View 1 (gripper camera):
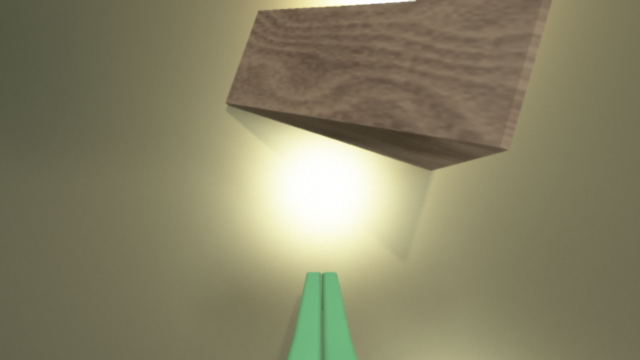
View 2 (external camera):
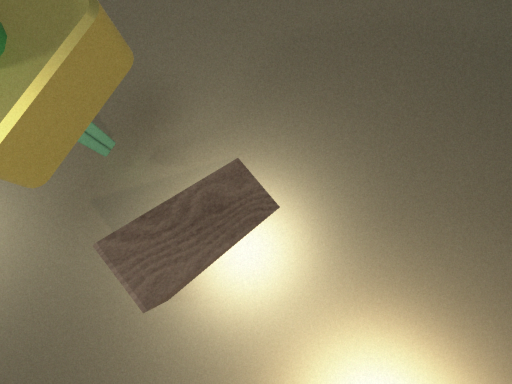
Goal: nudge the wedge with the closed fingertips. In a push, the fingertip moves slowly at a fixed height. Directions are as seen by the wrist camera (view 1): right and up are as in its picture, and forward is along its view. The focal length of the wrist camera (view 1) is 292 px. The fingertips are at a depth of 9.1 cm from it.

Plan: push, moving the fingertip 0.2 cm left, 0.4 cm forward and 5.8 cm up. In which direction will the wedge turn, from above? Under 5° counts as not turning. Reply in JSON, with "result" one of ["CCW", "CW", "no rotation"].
{"result": "CW"}
